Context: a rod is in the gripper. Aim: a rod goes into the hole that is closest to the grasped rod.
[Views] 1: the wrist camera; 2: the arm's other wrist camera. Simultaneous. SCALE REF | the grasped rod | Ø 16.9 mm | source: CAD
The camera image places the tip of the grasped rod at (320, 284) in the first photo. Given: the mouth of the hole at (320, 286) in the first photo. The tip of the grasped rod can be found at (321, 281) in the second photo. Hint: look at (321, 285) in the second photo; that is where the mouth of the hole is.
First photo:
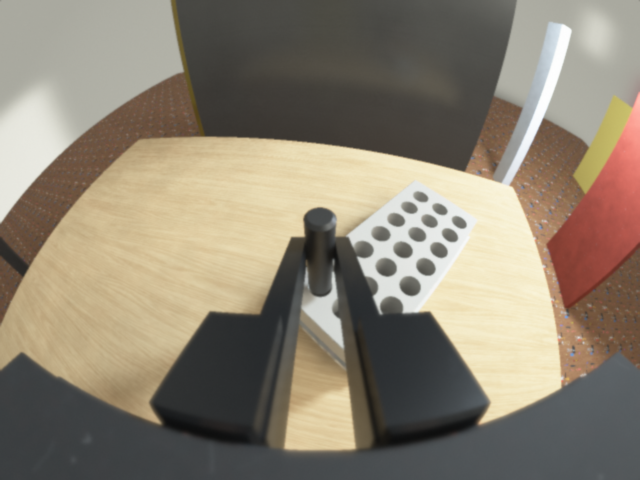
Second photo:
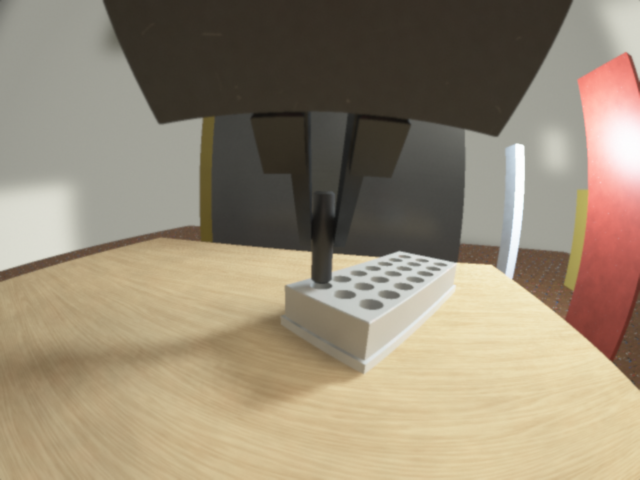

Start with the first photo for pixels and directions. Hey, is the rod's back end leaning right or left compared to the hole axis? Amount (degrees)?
0°
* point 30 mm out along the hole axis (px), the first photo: (320, 264)
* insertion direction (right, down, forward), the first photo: [0.00, 0.62, 0.78]
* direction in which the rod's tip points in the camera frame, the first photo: [0.00, 0.62, 0.78]
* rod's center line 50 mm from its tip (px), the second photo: (323, 219)
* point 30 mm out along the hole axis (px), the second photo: (322, 249)
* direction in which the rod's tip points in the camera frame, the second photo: [-0.03, 0.98, 0.18]
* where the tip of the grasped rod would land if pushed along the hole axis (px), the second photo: (321, 286)
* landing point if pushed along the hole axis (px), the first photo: (320, 287)
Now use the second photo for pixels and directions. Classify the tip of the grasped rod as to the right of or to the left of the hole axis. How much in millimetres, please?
left, 0.3 mm
